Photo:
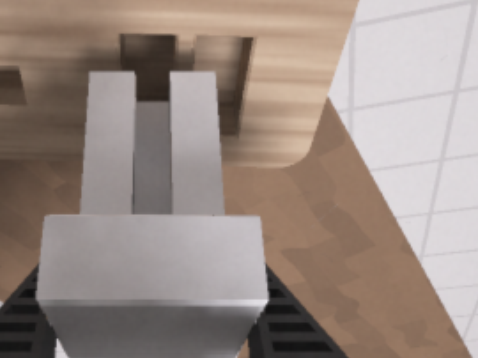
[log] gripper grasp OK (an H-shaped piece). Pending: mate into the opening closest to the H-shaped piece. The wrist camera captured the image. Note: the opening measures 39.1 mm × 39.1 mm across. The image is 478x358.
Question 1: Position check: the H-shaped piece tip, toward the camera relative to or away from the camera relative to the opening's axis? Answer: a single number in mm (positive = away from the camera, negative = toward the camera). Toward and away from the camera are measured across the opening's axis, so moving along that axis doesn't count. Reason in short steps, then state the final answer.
Tip at (152, 112), opening at (182, 91)
Gap along the axis ≈ 10.2 mm
Pushed straight in, it lands at (153, 90)
Its miss has a component of 0.2 px away from the camera
Scale that way ≈ 2.5 px/mm
Offset = 0.2 / 2.5 = 0.1 mm
=> 0.1
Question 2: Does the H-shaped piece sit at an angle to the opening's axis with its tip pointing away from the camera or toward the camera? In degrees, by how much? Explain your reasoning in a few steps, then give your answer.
If it were straight, the H-shaped piece would be seen about 41° from end-on
It's seen about 51° from end-on
Its back end leans 51 - 41 = 10° away from the camera, so its tip points toward the camera
=> Toward, 10 degrees
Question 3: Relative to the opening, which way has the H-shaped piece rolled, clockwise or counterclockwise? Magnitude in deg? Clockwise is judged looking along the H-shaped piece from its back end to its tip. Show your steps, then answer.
Across its tip, its midline runs from (95, 112) to (209, 112)
Matched to the opening, that would run from (95, 112) to (209, 112)
So it's rolled about 0°
=> 0 degrees
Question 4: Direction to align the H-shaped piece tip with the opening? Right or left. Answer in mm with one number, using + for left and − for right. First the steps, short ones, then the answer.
Tip at (152, 112), opening at (182, 91)
Gap along the axis ≈ 10.2 mm
Pushed straight in, it lands at (153, 90)
Its miss has a component of 29.2 px left
Scale that way ≈ 3.13 px/mm
Offset = 29.2 / 3.13 = 9.3 mm
=> -9.3
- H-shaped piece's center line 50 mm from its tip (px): (152, 260)
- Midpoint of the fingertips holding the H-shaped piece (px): (152, 260)
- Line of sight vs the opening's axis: 39 degrees
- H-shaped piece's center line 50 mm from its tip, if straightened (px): (146, 244)
